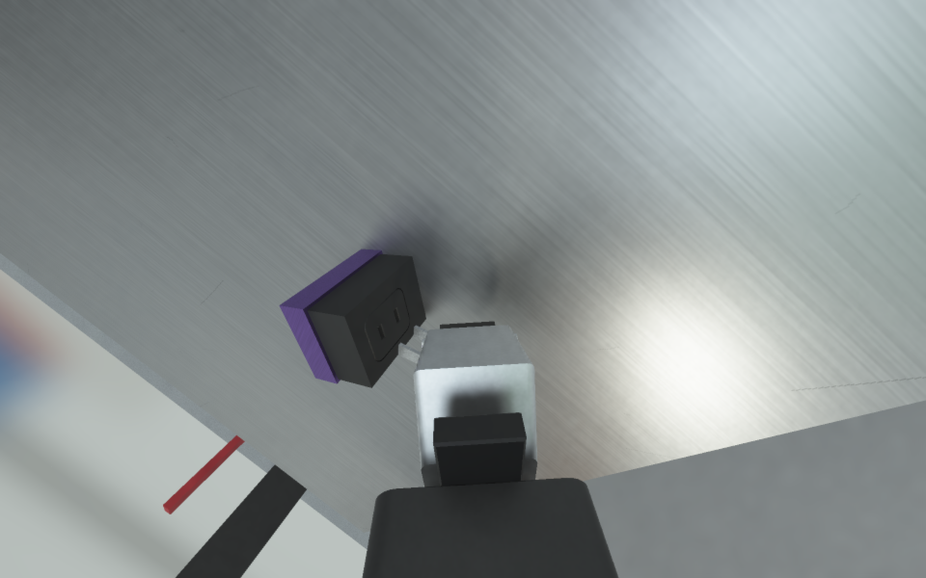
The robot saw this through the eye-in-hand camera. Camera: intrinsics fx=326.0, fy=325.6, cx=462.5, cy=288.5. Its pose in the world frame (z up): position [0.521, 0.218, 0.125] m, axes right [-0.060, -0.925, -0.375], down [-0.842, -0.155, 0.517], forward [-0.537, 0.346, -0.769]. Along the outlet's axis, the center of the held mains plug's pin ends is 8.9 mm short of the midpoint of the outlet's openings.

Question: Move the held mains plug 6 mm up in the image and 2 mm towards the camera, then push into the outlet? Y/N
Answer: No. Swing the held mains plug's tail end 14° up in the image and 10° towards the camera, pivoting on its tip. Then make that move, and push it straight in.
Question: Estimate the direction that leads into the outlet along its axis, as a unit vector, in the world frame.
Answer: [-0.07, 1.00, 0.00]
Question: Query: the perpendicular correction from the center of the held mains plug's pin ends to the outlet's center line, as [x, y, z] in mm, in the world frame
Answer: [5.5, 0.4, -2.2]
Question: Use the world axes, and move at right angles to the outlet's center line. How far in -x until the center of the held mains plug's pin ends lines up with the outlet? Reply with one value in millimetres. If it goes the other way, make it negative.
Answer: -6
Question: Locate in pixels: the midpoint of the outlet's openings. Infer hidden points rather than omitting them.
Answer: x=389, y=323
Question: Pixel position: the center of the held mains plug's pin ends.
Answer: x=406, y=339
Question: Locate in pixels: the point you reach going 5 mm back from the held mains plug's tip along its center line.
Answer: x=416, y=343
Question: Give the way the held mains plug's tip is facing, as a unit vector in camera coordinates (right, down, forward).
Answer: [-0.90, -0.36, 0.25]
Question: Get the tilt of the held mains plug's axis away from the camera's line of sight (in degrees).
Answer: 70°
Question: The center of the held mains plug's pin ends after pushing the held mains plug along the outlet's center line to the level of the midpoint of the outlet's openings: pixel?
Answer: x=389, y=336
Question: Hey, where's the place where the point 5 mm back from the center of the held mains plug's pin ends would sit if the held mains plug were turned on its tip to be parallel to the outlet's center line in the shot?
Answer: x=416, y=341
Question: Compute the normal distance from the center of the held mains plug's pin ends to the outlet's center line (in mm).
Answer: 6 mm
